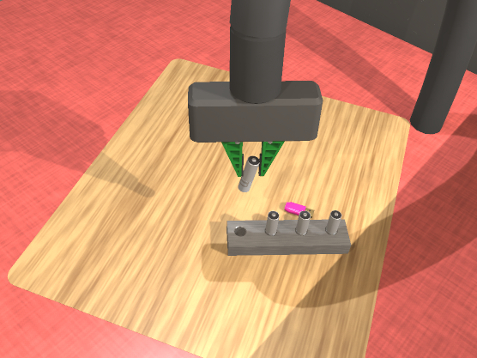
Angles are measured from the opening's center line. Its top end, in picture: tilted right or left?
right
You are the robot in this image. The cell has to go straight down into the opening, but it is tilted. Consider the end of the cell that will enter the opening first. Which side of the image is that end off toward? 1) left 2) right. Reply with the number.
1
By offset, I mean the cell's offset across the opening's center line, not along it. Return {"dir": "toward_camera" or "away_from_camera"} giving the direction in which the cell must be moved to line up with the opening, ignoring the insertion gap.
{"dir": "toward_camera"}
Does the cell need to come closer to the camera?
Yes.
